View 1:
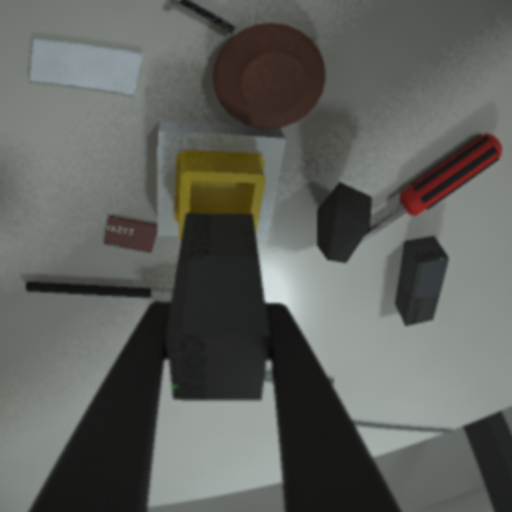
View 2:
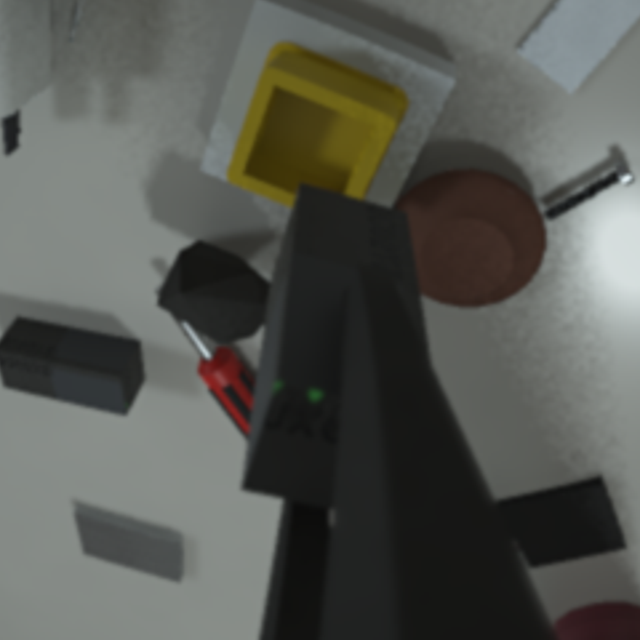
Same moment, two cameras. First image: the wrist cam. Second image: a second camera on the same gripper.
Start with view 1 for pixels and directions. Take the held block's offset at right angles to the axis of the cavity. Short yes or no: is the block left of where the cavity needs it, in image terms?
Yes

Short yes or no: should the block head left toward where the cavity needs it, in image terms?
No

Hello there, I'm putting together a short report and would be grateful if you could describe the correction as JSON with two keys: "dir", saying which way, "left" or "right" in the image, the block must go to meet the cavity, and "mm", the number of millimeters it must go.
{"dir": "right", "mm": 2.3}

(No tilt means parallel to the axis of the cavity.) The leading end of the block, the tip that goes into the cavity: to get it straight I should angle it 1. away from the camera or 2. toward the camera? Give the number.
2

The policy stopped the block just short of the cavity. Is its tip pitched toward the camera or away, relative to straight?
Its tip is pitched away from the camera.

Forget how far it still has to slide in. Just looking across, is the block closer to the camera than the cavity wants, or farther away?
closer

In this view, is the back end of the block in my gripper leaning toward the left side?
Yes

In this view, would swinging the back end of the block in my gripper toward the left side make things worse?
Yes

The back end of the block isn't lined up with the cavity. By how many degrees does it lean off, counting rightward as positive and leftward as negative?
-4°

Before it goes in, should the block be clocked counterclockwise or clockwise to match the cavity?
clockwise

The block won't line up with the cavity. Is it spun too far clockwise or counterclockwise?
It's spun 4° too far counterclockwise.

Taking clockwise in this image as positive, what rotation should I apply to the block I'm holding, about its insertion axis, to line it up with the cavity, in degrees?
+4°
